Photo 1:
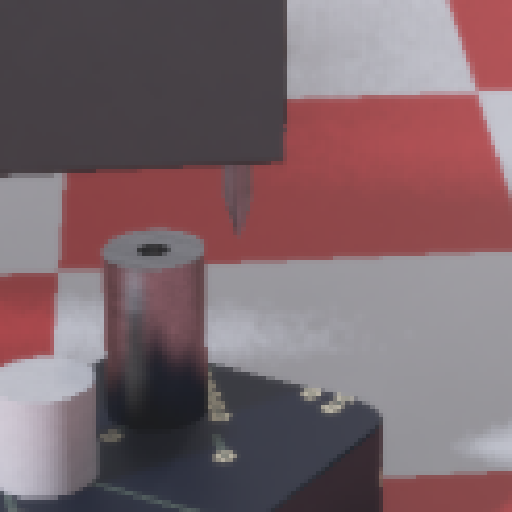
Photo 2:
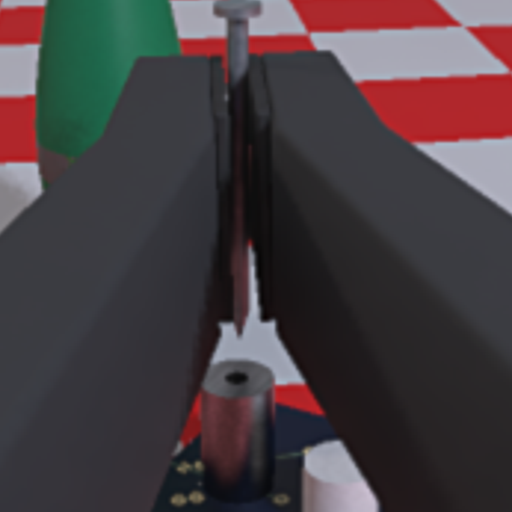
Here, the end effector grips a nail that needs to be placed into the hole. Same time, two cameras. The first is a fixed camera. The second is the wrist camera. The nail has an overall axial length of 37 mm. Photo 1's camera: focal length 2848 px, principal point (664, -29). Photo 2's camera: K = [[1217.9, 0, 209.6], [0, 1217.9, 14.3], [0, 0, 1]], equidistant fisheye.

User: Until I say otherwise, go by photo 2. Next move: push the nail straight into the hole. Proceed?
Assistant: No. Move the nail 0.66 cm toward the camera. Then push it straight in.
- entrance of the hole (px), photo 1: (153, 249)
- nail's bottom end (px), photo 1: (238, 236)
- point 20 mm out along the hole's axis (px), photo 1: (146, 6)
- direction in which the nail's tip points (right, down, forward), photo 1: [-0.03, 0.95, 0.32]
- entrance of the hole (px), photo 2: (236, 378)
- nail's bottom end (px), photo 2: (239, 337)
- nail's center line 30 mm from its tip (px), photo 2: (238, 75)
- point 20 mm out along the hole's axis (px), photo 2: (233, 204)
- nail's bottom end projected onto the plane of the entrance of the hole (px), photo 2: (239, 346)
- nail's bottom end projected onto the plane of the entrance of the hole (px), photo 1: (239, 250)
